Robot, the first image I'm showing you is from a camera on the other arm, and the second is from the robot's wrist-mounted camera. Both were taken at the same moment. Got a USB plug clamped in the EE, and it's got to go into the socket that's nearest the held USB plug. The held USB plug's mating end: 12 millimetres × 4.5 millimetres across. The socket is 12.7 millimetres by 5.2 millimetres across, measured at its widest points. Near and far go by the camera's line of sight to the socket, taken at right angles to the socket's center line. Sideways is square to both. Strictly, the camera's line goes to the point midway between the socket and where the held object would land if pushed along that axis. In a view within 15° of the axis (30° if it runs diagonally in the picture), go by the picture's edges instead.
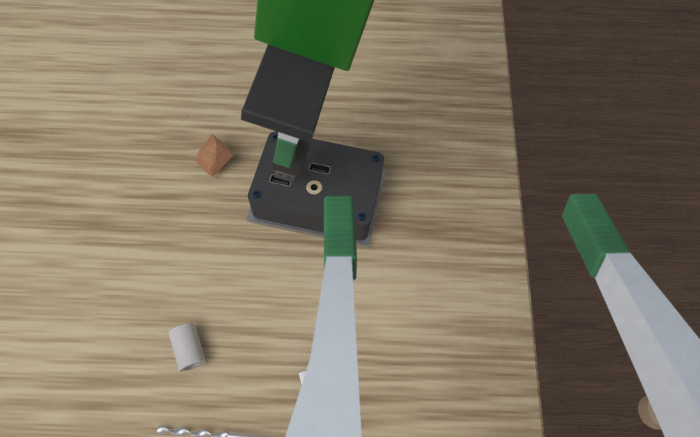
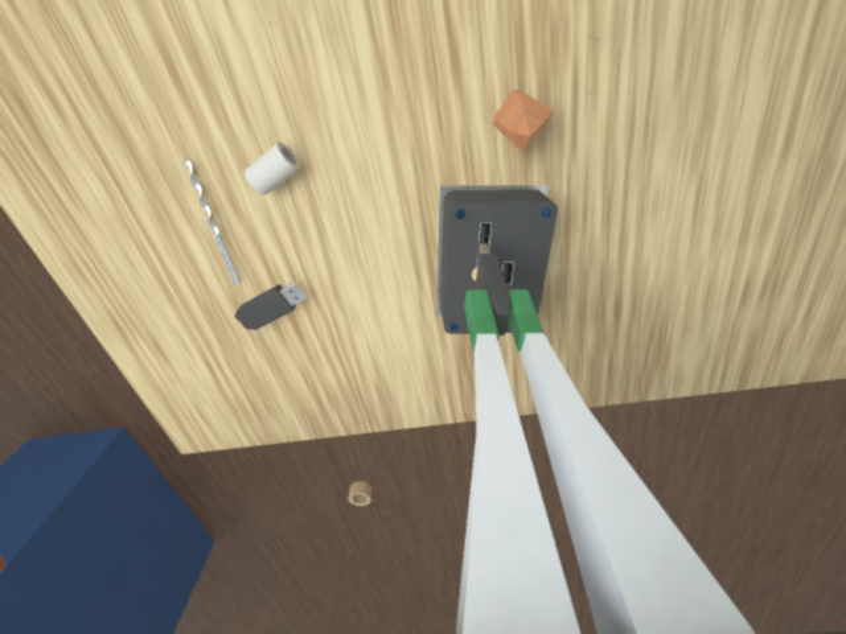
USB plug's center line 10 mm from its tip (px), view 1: (286, 169)
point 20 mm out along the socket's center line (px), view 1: (277, 163)
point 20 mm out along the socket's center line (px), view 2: (493, 251)
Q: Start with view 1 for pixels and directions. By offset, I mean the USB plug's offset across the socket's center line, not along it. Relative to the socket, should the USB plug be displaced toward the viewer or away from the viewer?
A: Away from the viewer
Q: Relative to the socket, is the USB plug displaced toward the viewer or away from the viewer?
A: Toward the viewer
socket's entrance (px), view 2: (484, 235)
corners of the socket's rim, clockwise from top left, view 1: (271, 174), (291, 178), (289, 185), (269, 181)
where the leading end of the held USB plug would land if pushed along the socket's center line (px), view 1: (286, 186)
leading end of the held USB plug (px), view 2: (481, 253)
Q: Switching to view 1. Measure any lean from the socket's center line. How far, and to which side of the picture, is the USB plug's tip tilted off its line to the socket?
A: 10.2° to the left
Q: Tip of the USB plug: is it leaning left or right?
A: Left.
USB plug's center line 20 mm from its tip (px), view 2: (488, 279)
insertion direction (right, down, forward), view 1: [-0.03, 0.44, 0.90]
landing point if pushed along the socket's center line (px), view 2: (477, 244)
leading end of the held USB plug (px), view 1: (284, 176)
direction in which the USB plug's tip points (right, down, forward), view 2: [-0.03, -0.67, 0.74]
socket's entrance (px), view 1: (280, 180)
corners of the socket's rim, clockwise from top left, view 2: (480, 223), (491, 223), (488, 247), (478, 247)
